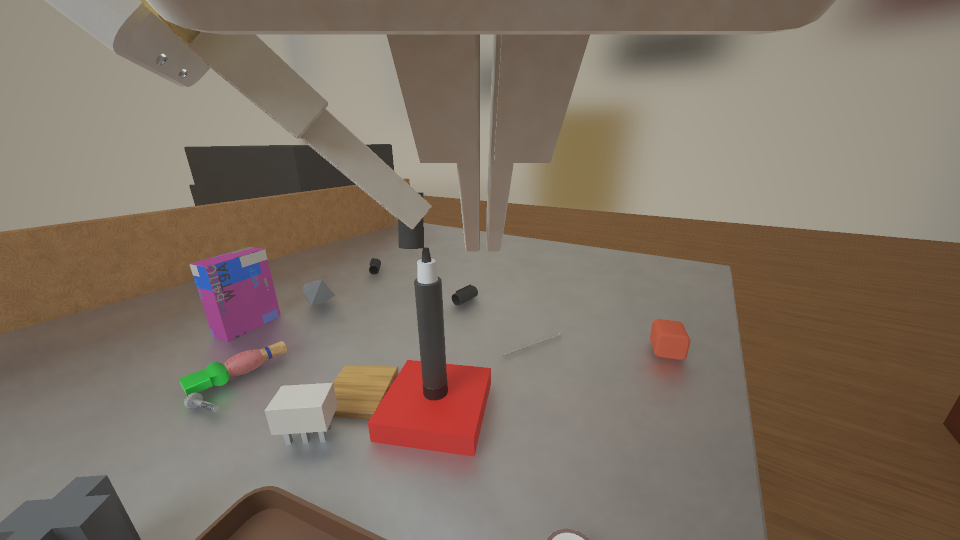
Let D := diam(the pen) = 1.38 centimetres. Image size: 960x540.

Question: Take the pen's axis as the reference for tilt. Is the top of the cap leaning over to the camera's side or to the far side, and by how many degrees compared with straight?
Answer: To the far side, 9 degrees.
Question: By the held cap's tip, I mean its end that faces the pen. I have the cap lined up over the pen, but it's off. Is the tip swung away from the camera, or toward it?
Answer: Toward the camera.
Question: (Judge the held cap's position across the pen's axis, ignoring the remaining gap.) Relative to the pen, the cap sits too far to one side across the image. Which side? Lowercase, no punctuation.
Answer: left
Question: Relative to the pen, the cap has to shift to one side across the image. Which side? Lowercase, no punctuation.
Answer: right
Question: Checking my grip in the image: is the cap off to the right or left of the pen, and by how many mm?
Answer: Left, 9.2 mm
